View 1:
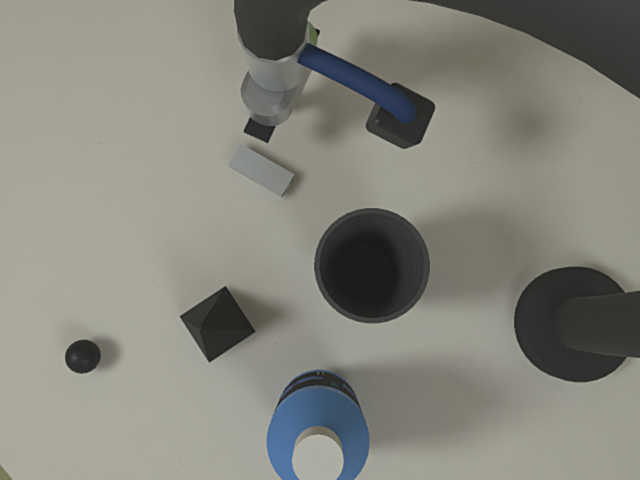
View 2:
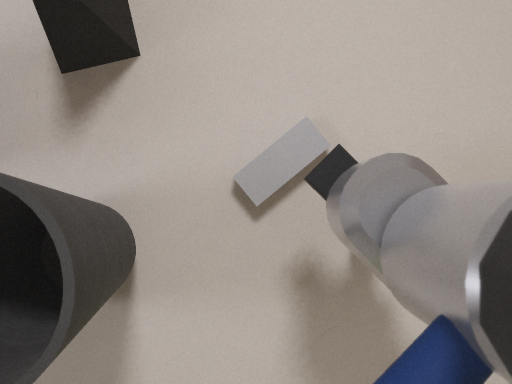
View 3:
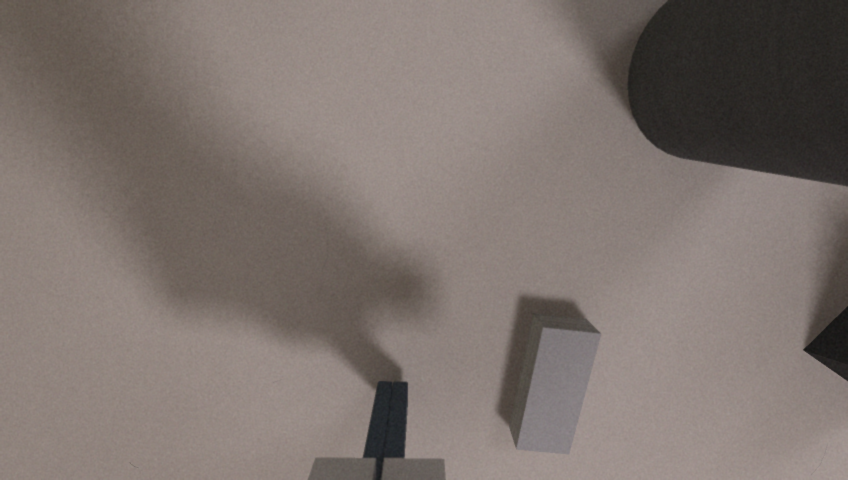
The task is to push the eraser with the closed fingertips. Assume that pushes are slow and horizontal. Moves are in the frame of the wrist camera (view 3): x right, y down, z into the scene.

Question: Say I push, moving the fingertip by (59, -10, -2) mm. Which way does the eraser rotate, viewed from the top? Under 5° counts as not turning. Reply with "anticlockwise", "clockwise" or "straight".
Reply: clockwise
